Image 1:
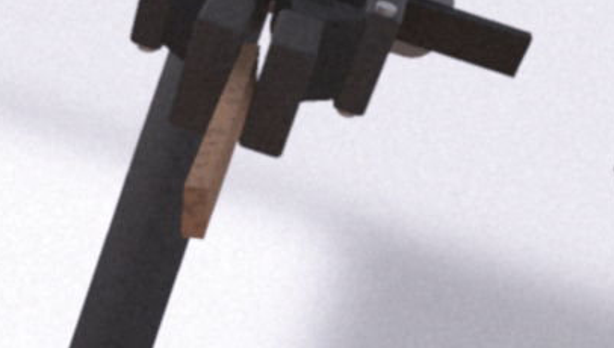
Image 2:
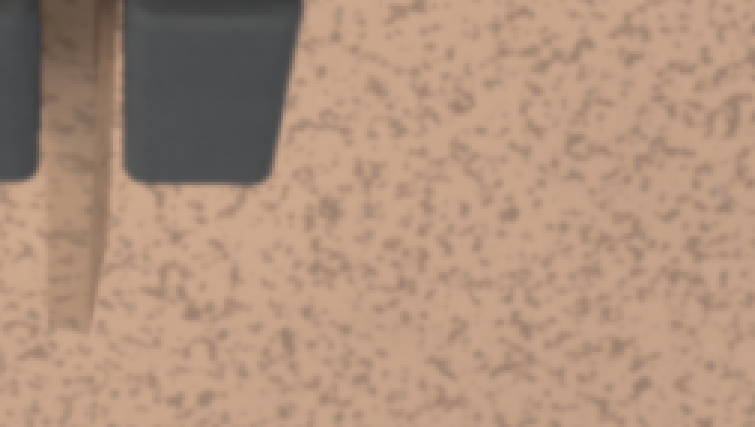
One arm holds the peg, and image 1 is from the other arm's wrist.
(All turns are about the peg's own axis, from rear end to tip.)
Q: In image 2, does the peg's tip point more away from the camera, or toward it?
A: away
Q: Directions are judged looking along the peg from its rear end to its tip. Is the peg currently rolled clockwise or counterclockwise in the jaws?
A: clockwise
